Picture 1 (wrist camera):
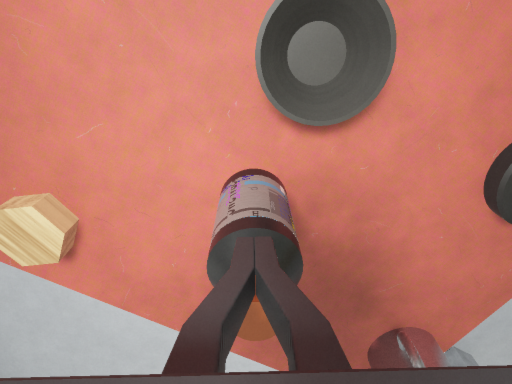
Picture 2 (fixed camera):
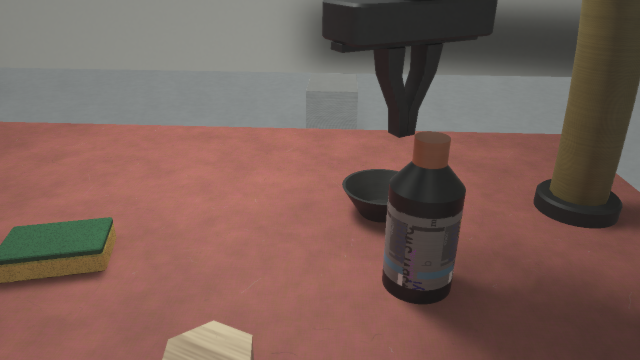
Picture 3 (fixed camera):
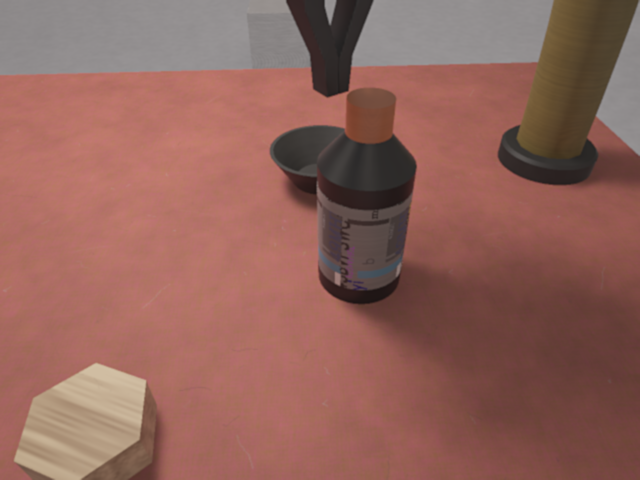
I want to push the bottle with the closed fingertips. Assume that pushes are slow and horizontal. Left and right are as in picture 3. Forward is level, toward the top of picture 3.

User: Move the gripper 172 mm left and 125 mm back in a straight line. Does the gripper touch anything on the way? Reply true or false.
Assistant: false
